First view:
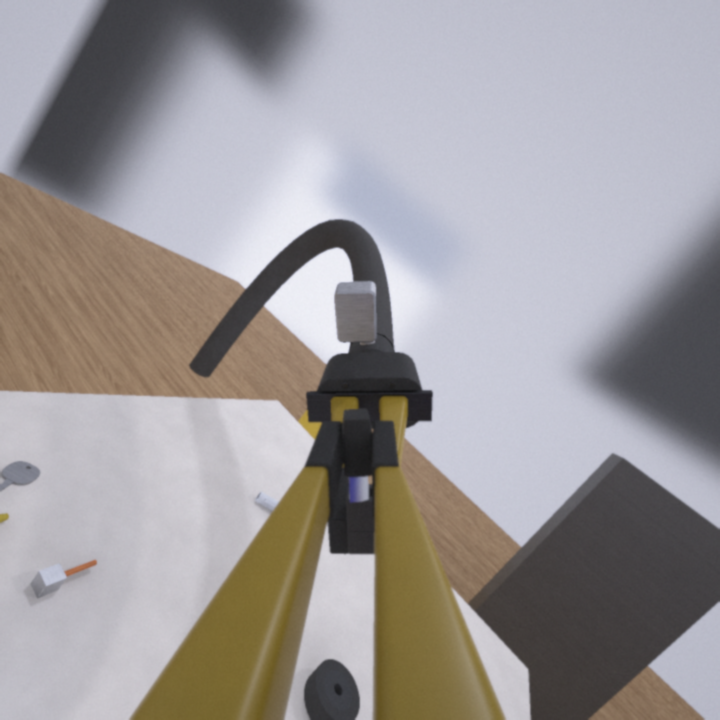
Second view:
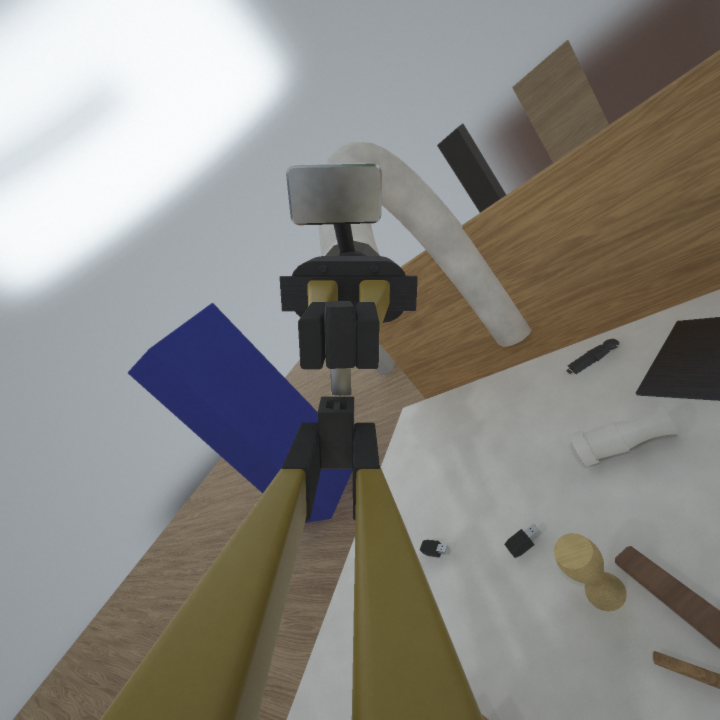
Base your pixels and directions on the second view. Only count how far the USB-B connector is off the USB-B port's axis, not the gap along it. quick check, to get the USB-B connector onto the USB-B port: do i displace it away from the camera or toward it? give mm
toward the camera, 6 mm
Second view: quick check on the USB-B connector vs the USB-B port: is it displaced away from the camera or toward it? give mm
away from the camera, 6 mm
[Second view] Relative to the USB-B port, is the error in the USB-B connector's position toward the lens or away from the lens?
Away from the lens
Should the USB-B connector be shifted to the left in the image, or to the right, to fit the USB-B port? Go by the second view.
It should be shifted to the left.
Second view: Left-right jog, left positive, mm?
2 mm
